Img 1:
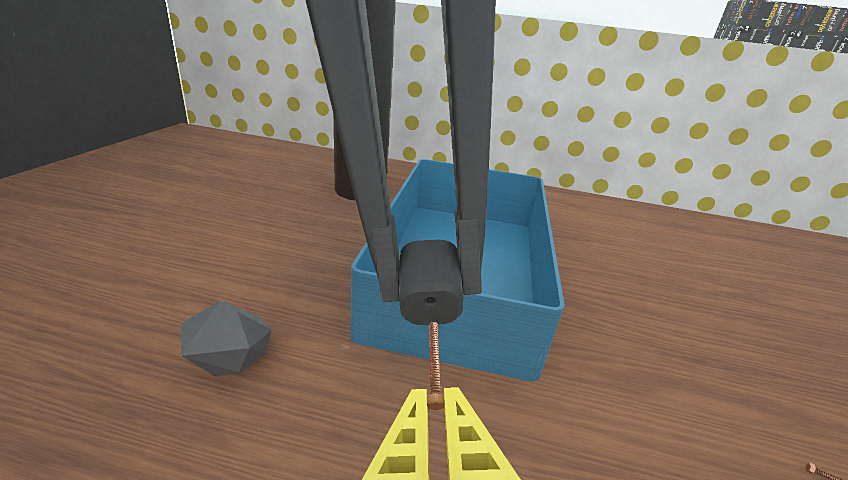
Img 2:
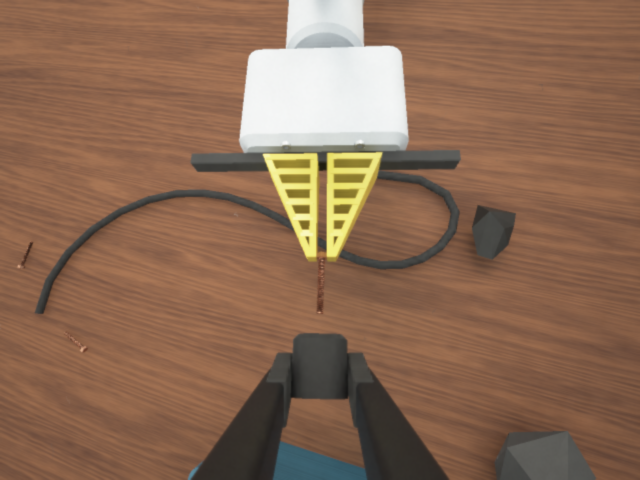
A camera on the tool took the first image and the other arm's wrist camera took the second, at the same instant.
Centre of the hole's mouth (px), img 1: (430, 301)
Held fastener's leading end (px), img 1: (433, 324)
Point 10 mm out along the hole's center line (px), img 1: (431, 326)
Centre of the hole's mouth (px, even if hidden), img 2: (320, 334)
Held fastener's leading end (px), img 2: (319, 313)
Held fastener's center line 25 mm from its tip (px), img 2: (321, 256)
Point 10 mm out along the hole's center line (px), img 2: (321, 309)
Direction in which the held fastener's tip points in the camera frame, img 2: [-0.04, 0.92, -0.40]
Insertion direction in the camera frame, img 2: [-0.02, 0.93, -0.37]
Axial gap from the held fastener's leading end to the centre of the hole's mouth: 8.5 mm
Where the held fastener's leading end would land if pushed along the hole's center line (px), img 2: (319, 334)
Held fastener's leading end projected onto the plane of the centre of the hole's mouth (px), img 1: (432, 303)

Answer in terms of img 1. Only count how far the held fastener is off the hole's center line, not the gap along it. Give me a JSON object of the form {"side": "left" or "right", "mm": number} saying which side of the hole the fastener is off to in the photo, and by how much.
{"side": "right", "mm": 0.7}

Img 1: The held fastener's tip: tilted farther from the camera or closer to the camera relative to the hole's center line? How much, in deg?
Closer, 1.6 deg

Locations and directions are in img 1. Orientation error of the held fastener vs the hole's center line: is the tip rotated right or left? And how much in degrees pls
Right, 0.9 deg

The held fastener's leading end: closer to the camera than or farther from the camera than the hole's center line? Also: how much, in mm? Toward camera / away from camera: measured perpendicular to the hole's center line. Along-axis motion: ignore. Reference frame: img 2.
Farther, 1.1 mm
